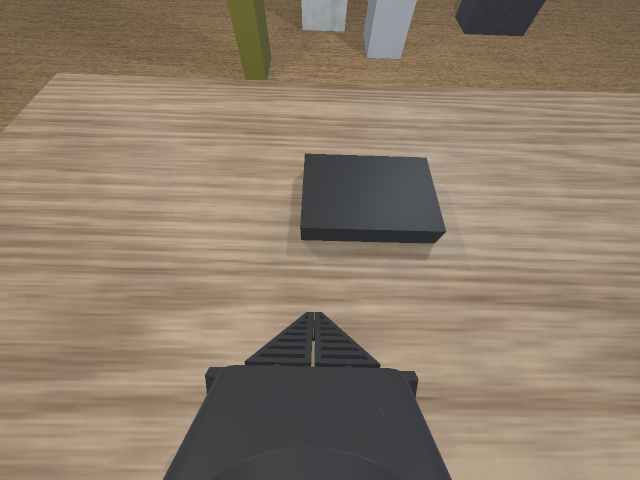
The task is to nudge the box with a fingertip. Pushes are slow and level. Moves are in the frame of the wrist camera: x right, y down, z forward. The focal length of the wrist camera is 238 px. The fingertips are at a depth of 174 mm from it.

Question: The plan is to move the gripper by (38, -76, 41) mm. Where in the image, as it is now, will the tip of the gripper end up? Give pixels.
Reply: (357, 218)

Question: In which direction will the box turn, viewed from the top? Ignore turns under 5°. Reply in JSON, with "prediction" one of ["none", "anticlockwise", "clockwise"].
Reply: {"prediction": "none"}

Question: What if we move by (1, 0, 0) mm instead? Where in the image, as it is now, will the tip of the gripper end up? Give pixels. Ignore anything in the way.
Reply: (315, 317)

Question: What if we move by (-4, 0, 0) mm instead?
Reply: (308, 317)

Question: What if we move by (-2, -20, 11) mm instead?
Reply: (311, 287)
